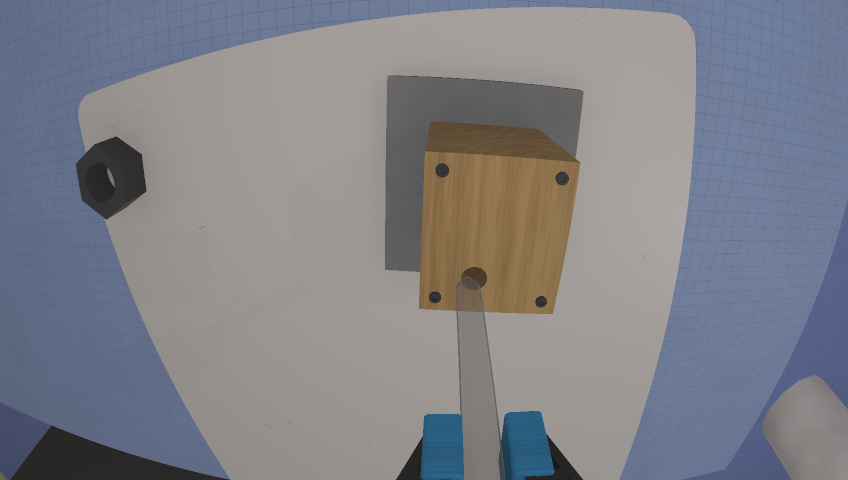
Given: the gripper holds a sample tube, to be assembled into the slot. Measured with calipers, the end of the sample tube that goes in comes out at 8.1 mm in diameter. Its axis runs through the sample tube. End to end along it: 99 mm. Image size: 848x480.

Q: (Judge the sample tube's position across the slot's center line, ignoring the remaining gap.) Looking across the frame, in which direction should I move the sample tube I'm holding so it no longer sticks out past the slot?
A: To the right.
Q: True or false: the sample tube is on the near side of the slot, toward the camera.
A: True
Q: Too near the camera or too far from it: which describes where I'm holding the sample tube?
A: Too near the camera.
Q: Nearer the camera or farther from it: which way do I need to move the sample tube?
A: Farther from it.
